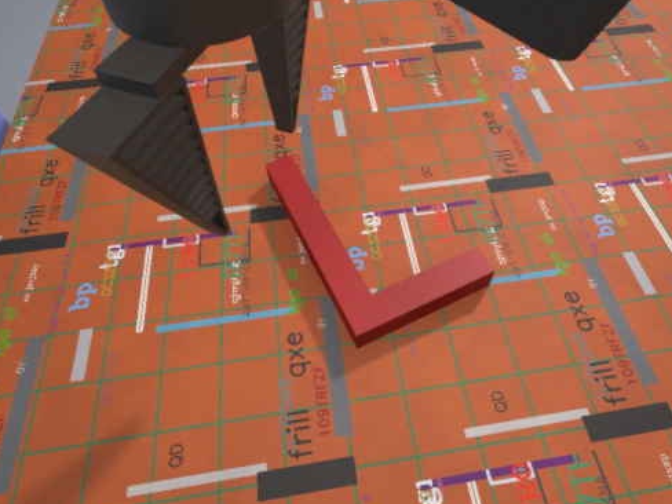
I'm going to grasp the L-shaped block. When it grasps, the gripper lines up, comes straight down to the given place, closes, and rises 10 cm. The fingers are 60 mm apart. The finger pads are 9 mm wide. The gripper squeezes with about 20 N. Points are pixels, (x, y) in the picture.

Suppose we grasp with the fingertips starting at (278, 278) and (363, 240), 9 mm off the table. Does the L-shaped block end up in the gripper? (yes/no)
yes
